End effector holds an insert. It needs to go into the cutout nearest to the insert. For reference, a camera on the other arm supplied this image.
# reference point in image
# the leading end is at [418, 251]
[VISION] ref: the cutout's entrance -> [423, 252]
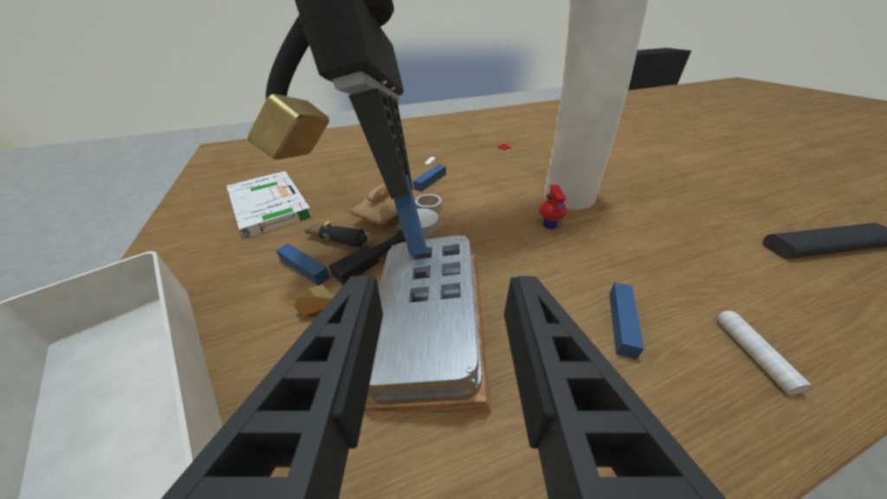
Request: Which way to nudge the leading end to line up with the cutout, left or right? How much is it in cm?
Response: Right, 0.4 cm

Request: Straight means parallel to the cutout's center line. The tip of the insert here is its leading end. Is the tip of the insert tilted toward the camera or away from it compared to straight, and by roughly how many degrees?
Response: Toward the camera, 17°

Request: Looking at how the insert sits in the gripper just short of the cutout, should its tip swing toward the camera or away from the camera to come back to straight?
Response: Its tip should swing 17° away from the camera.

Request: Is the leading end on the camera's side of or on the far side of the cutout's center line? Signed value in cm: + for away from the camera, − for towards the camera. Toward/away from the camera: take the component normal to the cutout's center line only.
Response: 0.1

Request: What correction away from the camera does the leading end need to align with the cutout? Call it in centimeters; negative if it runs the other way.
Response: -0.1

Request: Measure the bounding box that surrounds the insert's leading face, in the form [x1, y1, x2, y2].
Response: [409, 246, 426, 256]

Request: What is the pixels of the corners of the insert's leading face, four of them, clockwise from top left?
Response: [411, 250], [426, 246], [425, 252], [409, 256]

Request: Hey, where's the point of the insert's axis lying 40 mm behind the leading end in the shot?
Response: [406, 208]

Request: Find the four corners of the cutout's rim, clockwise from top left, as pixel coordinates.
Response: [416, 248], [432, 246], [431, 257], [414, 259]

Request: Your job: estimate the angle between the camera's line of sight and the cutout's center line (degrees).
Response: 52 deg

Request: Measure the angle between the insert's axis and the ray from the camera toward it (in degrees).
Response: 70 deg

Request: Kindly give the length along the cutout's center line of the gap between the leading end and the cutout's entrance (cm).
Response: 0.3 cm

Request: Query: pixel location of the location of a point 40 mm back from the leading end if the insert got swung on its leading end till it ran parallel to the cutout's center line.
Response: [407, 214]
